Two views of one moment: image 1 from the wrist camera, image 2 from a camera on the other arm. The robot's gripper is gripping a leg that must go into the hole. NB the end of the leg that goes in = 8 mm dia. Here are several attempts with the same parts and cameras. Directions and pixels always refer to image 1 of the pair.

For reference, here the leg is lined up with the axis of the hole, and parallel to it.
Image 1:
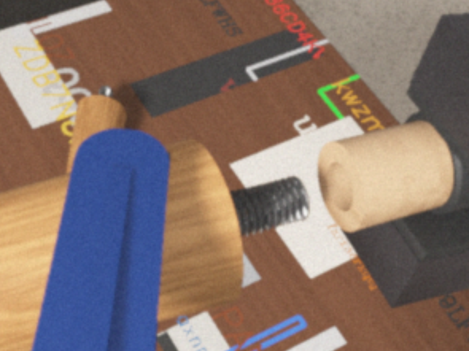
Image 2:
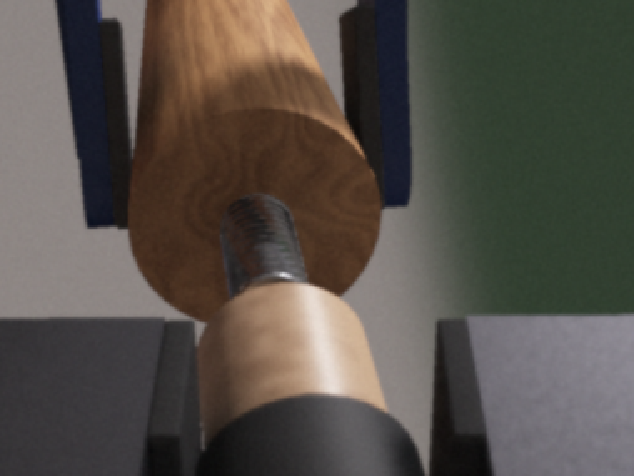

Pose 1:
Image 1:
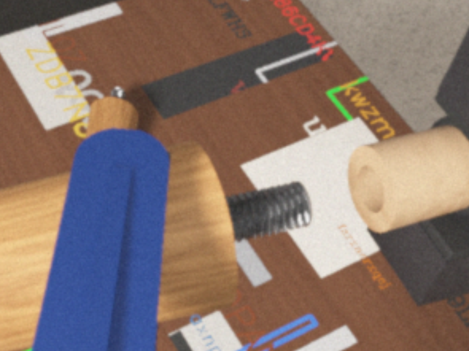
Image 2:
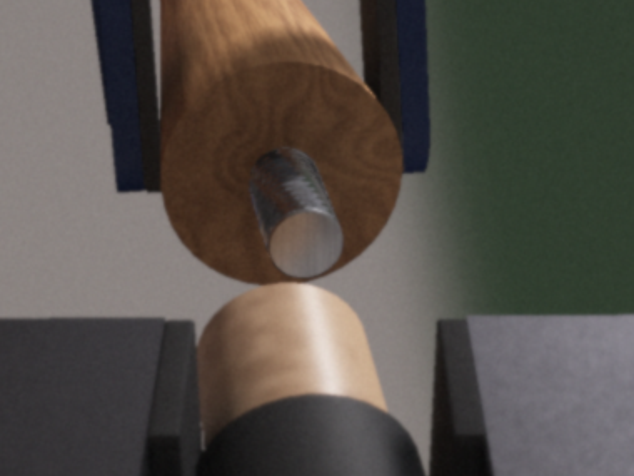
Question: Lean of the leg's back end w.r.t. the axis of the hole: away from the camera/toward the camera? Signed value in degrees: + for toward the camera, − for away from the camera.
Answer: -3
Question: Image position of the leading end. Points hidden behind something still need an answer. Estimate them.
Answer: [303, 203]
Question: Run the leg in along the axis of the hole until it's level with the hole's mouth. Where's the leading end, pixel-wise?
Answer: [382, 182]

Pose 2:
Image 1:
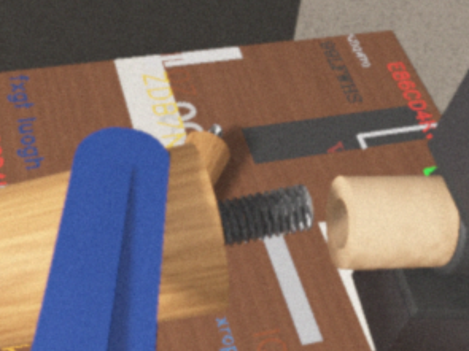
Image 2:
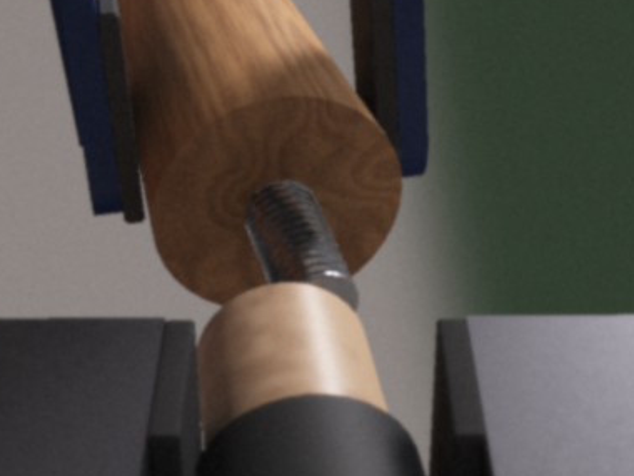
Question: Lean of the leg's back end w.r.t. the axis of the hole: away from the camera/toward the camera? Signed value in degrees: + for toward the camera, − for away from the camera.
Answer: -1
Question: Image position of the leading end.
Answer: [306, 206]
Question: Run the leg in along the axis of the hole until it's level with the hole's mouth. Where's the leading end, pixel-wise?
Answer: [347, 206]

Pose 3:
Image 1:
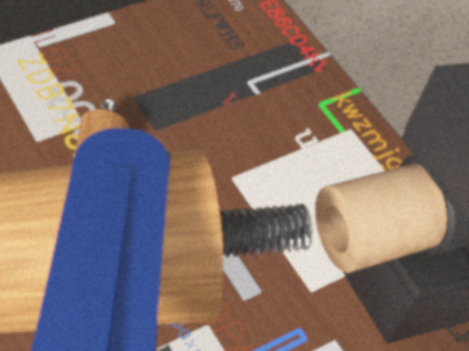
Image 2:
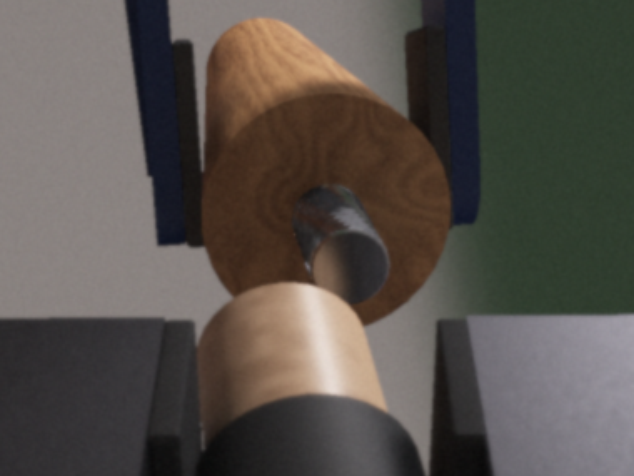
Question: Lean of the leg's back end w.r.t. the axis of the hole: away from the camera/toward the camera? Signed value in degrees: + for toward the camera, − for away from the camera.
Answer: -7
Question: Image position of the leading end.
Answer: [305, 226]
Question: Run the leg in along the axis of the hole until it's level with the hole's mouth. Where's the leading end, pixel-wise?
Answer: [354, 213]
